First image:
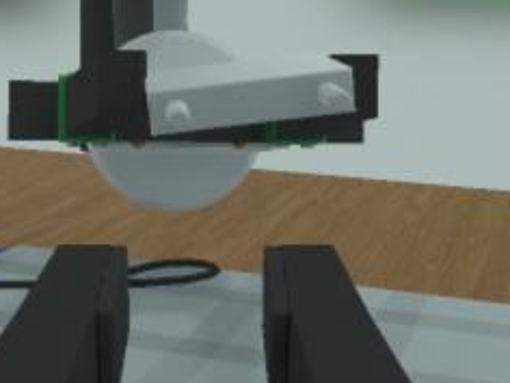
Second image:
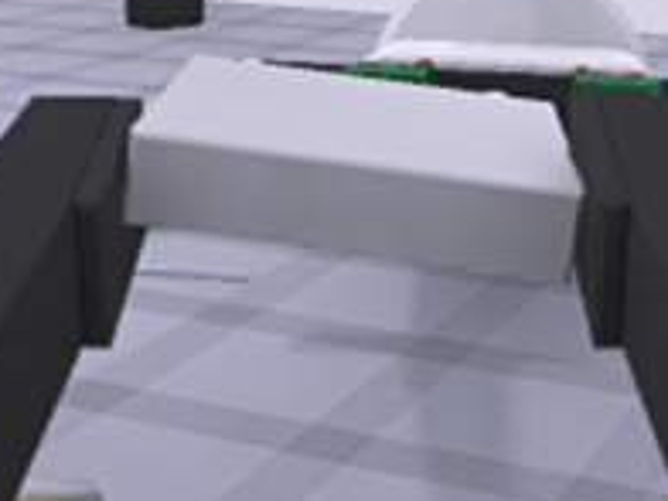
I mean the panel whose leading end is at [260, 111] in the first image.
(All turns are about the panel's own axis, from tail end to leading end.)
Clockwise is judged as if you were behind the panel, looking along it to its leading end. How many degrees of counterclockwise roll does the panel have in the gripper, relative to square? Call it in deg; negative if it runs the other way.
-8
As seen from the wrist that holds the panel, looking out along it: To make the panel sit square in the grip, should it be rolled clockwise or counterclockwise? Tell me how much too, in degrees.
8 degrees counterclockwise
